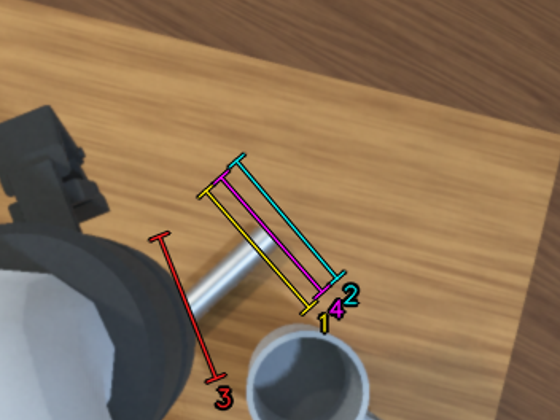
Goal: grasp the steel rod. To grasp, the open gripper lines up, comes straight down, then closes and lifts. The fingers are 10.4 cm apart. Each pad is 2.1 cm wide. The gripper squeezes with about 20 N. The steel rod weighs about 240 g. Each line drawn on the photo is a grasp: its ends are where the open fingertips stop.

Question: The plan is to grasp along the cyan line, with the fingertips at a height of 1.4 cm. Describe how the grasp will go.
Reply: The fingers miss it, and close on air.
